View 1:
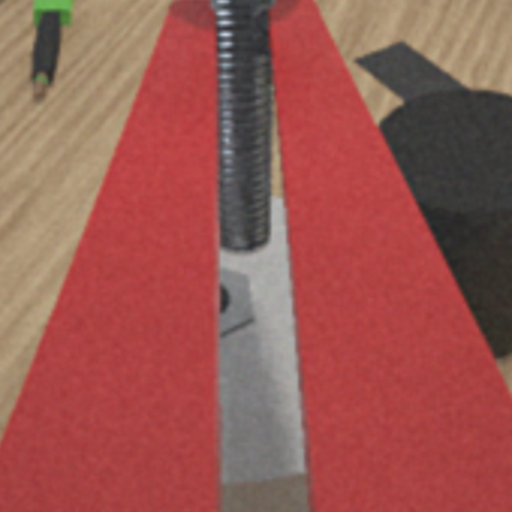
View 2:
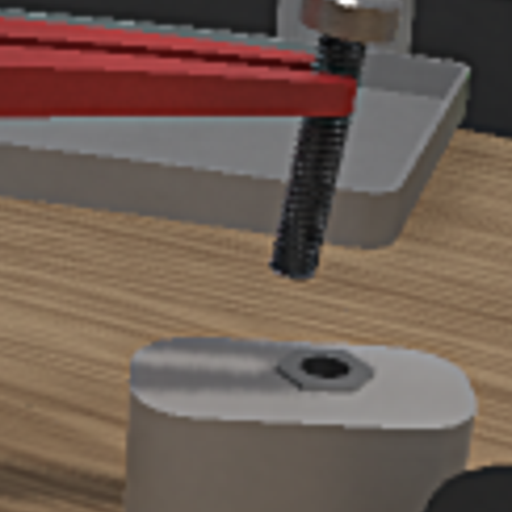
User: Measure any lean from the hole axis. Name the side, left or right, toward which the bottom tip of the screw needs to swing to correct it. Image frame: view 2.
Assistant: right
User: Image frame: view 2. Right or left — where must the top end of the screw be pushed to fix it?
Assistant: It must be pushed to the left.
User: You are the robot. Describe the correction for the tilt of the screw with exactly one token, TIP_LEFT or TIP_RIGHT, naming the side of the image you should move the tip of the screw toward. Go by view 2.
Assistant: TIP_RIGHT
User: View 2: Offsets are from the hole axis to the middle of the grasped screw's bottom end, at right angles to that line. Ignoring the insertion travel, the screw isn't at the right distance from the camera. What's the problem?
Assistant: It's too close to the camera.
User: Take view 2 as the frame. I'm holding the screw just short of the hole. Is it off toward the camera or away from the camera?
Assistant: It's off toward the camera.
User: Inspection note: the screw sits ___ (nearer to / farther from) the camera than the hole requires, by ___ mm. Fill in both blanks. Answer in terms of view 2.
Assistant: Nearer to, 6.8 mm
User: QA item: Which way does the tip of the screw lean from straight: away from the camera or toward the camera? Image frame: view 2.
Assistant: The tip leans 2° away from the camera.
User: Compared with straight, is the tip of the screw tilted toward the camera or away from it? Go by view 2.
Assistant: The tip is tilted 2° away from the camera.
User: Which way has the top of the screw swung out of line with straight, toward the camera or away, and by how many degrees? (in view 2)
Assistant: Toward the camera, 2°
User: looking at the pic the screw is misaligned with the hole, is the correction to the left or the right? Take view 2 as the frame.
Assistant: to the right
